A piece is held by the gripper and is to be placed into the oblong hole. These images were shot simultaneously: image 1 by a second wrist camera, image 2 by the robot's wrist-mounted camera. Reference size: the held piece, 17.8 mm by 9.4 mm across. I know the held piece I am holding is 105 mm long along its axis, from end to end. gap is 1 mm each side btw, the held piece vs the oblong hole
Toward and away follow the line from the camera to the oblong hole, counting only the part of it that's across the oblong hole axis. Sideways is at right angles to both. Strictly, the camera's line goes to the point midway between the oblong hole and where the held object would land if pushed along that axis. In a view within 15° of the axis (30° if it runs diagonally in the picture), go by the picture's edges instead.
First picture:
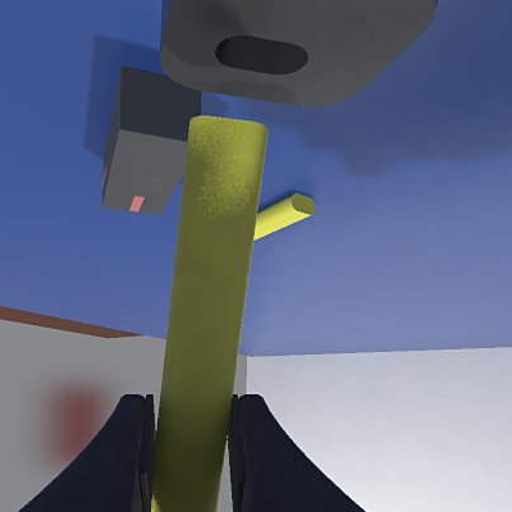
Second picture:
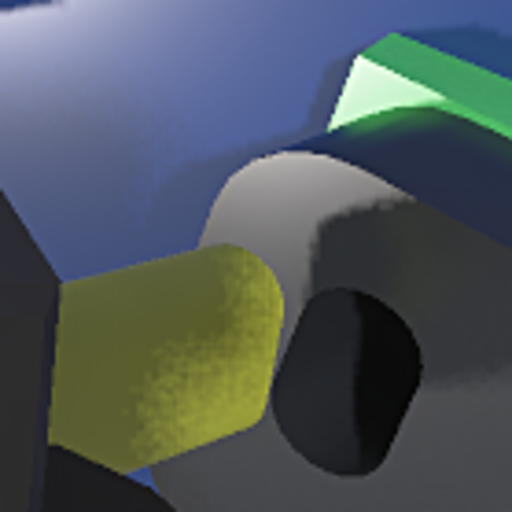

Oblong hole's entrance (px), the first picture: (261, 56)
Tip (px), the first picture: (229, 126)
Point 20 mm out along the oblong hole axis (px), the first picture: (255, 155)
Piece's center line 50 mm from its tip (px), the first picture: (202, 347)
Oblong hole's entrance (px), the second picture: (343, 382)
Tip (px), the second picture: (227, 336)
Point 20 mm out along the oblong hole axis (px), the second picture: (233, 452)
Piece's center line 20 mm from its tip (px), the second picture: (89, 380)
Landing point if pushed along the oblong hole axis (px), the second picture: (291, 302)
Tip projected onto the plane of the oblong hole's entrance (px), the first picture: (232, 70)
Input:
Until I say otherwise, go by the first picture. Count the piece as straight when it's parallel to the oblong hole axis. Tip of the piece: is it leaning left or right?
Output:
Right.
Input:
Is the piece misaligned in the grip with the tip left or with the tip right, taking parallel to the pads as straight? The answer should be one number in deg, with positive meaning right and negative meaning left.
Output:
7
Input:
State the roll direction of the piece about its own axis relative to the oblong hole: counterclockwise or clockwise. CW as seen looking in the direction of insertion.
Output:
Counterclockwise
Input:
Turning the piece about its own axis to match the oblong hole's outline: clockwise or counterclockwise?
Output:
Clockwise
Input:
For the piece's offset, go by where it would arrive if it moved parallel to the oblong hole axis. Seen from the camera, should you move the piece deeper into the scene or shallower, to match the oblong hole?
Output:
Shallower
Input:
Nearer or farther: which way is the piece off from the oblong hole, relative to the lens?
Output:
Farther
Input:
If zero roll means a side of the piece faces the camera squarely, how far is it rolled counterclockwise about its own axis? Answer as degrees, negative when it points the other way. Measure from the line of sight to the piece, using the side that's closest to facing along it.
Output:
-1
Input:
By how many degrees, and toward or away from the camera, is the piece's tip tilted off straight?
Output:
4 degrees, toward the camera.
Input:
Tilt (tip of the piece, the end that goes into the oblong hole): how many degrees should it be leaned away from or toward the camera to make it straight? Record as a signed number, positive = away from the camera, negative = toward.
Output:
4°
